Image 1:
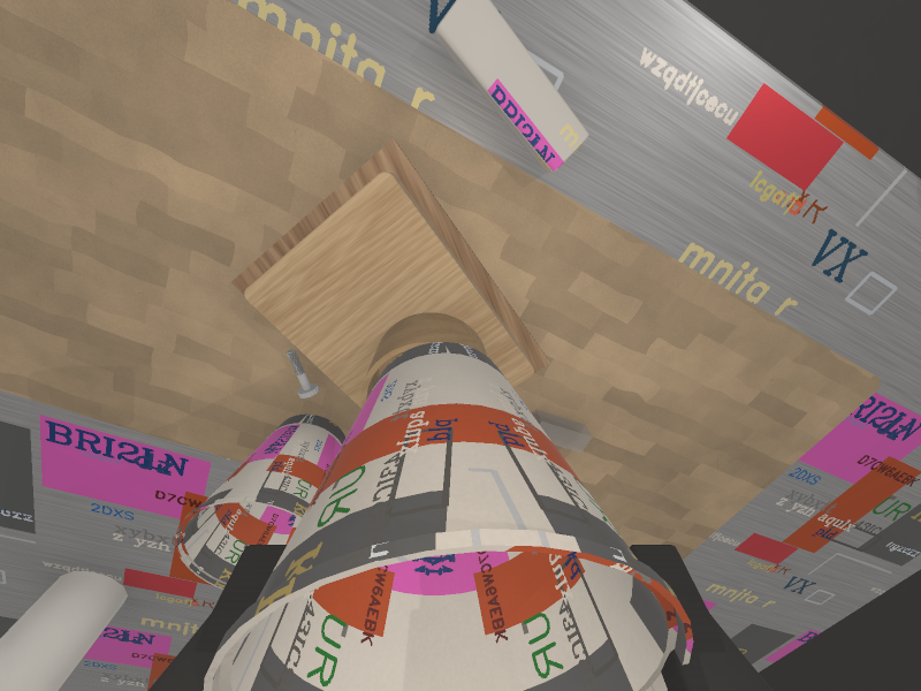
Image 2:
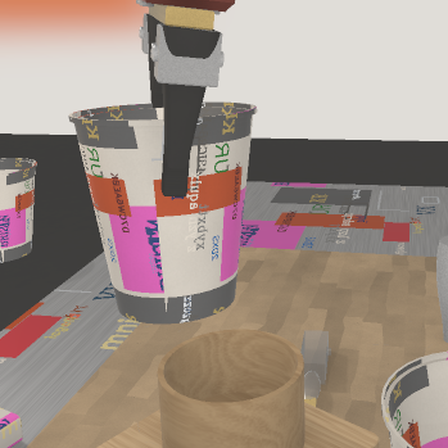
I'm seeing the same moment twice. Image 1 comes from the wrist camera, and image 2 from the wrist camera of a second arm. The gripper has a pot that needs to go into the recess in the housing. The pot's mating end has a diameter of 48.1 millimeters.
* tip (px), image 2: [177, 299]
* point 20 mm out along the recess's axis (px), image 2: [229, 320]
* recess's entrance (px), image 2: [231, 363]
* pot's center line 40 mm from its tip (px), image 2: [171, 206]
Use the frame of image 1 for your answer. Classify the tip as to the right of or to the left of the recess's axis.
right
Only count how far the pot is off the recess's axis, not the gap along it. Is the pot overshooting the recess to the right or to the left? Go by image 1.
right
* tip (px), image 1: [441, 402]
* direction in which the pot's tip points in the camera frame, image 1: [-0.09, -0.43, 0.90]
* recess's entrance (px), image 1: [429, 403]
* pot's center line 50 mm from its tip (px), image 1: [449, 527]
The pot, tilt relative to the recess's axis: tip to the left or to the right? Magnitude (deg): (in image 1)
left, 3°
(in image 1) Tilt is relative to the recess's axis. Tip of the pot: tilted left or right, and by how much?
Left by 3°
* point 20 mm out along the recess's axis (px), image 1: [427, 431]
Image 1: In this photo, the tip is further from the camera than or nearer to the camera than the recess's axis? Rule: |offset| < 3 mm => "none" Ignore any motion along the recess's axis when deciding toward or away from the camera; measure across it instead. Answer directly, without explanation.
nearer
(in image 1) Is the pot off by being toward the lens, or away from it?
Toward the lens, 21.0 mm.
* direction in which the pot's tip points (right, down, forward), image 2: [0.02, 0.98, 0.18]
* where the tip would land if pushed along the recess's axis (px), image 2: [181, 363]
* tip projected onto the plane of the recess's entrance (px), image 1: [442, 363]
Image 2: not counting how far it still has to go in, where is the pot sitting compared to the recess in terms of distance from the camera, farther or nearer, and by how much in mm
farther, 4.2 mm
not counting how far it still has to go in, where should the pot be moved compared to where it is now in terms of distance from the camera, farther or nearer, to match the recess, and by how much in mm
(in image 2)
nearer, 4.2 mm
